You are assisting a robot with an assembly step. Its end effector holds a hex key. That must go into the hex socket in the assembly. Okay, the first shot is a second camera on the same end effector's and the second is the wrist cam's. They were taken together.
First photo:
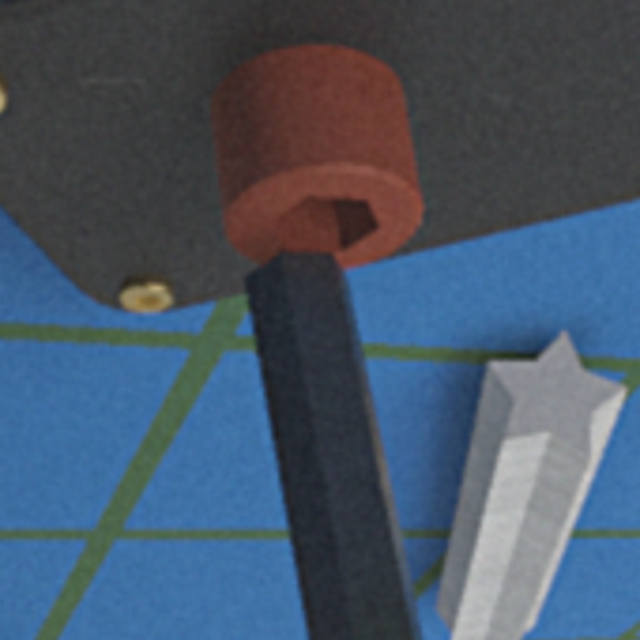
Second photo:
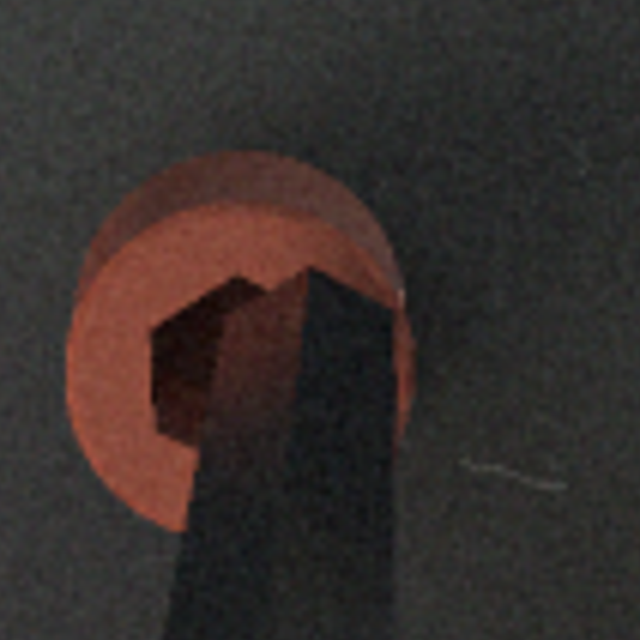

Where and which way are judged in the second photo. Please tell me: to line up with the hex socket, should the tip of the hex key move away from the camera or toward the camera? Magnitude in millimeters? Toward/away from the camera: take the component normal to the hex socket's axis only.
away, 1 mm
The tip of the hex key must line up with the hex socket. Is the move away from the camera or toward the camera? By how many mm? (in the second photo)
away, 1 mm
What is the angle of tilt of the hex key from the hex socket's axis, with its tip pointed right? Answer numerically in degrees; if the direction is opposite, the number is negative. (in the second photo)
3
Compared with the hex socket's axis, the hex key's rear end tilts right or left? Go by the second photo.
left
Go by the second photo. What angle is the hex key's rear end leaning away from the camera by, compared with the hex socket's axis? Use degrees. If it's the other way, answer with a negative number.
0
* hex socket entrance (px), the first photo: (325, 225)
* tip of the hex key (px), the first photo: (295, 273)
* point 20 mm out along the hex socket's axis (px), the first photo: (364, 494)
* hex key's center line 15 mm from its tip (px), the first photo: (333, 470)
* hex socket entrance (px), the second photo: (240, 375)
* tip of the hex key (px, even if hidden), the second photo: (312, 357)
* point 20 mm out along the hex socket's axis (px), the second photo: (242, 535)
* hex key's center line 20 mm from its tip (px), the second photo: (295, 520)
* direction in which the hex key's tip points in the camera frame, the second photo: [-0.05, -0.10, 0.99]
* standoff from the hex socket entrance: 2 mm
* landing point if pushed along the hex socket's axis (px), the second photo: (311, 341)
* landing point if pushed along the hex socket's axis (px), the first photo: (291, 243)
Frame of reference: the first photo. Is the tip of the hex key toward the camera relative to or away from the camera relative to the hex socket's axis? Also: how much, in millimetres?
away, 2 mm
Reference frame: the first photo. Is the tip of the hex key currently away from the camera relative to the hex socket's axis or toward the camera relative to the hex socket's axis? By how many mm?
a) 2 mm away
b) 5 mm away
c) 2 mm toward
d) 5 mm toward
a
